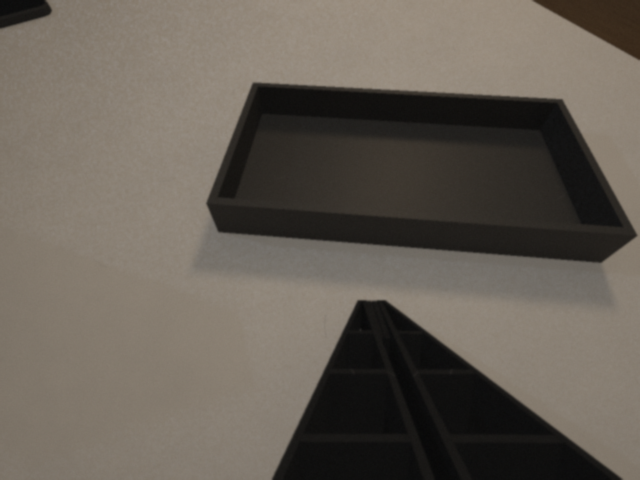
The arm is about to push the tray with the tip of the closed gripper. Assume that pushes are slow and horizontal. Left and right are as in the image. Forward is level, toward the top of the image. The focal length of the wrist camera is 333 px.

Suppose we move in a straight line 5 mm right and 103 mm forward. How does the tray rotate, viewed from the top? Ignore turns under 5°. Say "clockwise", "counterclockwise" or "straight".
clockwise
